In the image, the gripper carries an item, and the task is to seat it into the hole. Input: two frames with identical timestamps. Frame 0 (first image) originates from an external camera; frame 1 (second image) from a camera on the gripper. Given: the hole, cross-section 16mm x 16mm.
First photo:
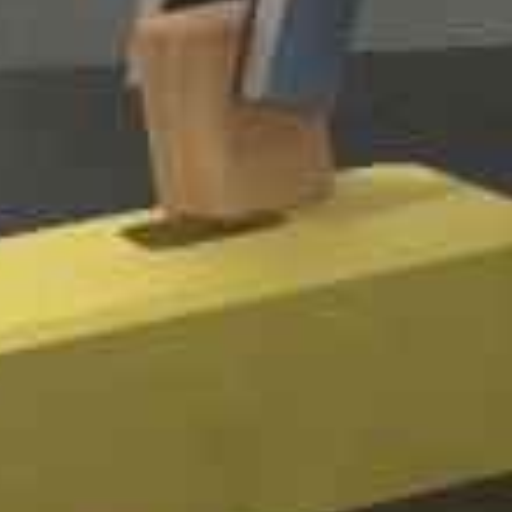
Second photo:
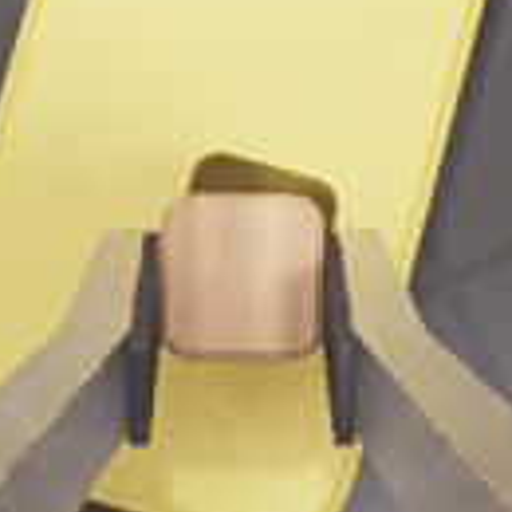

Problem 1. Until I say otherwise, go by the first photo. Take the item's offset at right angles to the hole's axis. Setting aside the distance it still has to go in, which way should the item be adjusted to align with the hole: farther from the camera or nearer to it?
Nearer
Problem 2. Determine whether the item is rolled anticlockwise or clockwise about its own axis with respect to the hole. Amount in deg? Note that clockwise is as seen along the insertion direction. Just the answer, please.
Anticlockwise, 16°
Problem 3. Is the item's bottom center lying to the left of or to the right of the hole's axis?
Right
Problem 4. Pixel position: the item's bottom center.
(247, 204)
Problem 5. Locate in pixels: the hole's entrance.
(202, 226)
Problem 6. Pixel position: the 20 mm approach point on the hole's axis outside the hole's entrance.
(175, 43)
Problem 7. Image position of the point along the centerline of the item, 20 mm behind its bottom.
(221, 21)
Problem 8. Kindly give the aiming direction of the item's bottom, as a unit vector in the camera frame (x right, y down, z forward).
[0.13, 0.97, 0.22]
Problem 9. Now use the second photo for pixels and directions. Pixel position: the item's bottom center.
(241, 288)
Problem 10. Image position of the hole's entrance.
(252, 237)
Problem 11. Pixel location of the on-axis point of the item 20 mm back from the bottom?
(241, 277)
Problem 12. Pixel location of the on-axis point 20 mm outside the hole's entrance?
(253, 221)
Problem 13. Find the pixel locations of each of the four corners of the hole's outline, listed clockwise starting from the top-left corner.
(199, 144), (345, 185), (305, 332), (157, 290)
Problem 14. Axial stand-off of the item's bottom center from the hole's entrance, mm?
1.4 mm
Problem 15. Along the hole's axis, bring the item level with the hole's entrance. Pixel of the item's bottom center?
(241, 289)
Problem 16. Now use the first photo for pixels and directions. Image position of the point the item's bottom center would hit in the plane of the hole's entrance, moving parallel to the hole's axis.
(249, 216)
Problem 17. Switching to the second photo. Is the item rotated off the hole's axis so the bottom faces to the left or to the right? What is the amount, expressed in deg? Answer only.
0°
